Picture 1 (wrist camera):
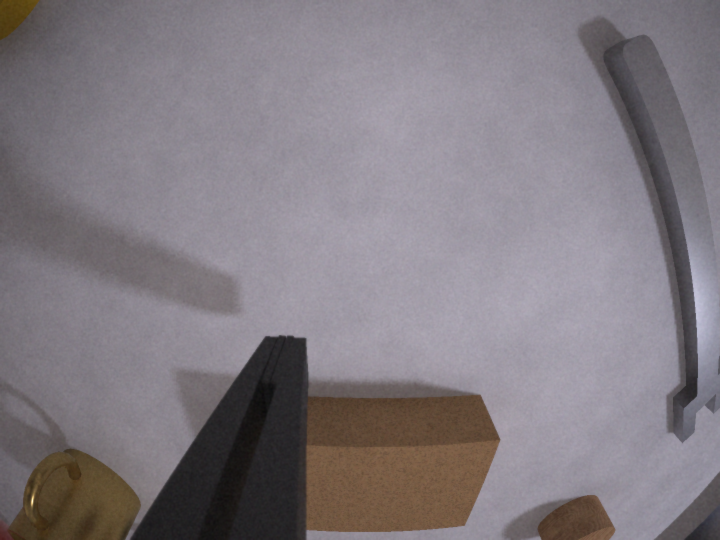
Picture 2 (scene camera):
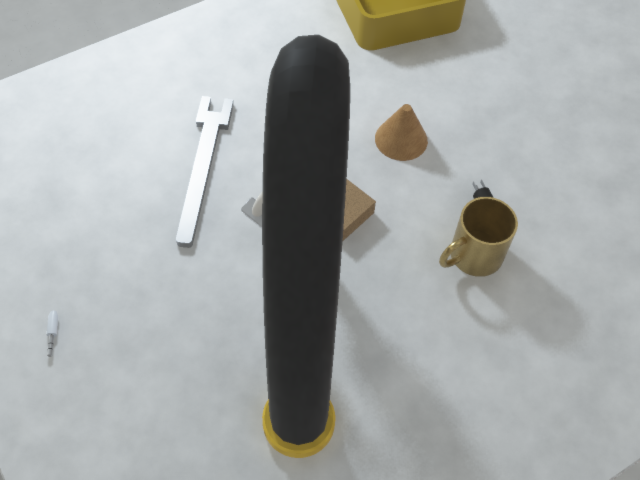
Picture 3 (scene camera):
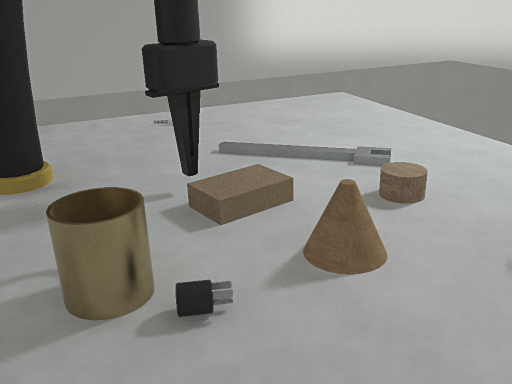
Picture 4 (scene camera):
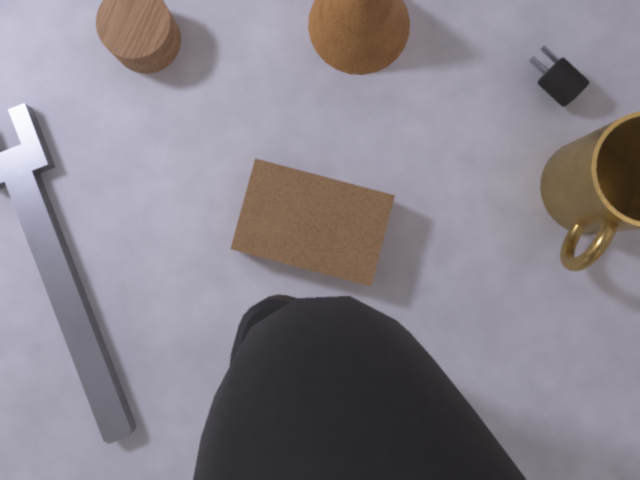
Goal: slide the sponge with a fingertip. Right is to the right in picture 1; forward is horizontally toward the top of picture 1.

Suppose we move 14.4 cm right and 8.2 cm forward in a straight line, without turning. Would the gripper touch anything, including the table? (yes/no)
no
